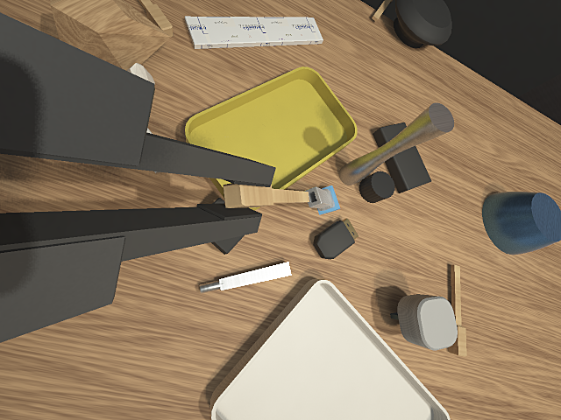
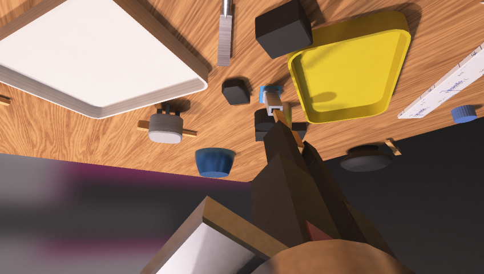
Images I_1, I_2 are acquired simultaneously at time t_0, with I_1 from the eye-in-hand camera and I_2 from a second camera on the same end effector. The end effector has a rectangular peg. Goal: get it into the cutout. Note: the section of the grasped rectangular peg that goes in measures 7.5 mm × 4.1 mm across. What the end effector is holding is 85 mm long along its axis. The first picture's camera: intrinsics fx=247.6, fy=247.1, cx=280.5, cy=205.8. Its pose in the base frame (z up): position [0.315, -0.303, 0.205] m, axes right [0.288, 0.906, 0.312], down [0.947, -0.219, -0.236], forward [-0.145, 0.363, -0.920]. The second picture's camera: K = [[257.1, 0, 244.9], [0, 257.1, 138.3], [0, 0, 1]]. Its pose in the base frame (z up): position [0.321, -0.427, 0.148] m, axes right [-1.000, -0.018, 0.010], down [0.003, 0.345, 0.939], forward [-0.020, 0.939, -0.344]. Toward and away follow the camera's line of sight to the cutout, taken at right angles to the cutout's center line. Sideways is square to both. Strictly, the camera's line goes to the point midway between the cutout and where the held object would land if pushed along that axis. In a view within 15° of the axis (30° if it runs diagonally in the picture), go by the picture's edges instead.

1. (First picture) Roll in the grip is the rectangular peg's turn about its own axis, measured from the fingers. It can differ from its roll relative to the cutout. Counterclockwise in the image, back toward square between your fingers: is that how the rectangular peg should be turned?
No
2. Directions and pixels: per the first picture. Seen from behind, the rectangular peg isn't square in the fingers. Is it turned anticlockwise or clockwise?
anticlockwise
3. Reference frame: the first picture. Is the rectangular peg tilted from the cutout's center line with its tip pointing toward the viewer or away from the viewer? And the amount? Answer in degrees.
4 degrees toward
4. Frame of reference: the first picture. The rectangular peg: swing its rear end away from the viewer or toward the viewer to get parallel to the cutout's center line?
Toward
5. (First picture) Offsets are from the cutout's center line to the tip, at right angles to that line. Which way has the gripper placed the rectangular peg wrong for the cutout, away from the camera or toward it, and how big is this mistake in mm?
Away from the camera, 2.1 mm.
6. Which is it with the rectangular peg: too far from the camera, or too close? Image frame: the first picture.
Too far from the camera, 2.1 mm.
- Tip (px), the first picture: (306, 197)
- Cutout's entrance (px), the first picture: (312, 197)
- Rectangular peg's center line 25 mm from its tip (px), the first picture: (292, 196)
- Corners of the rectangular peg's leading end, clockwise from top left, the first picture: (303, 192), (308, 191), (309, 202), (304, 202)
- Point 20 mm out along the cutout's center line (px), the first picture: (305, 195)
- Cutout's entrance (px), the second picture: (275, 110)
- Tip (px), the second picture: (277, 112)
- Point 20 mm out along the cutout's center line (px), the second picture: (278, 119)
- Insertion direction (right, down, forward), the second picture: [-0.02, -0.47, 0.88]
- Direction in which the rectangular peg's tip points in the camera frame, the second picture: [0.00, -0.38, 0.93]
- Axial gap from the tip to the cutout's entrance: 9.2 mm
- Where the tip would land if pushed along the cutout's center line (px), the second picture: (275, 108)
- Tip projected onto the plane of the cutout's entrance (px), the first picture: (309, 198)
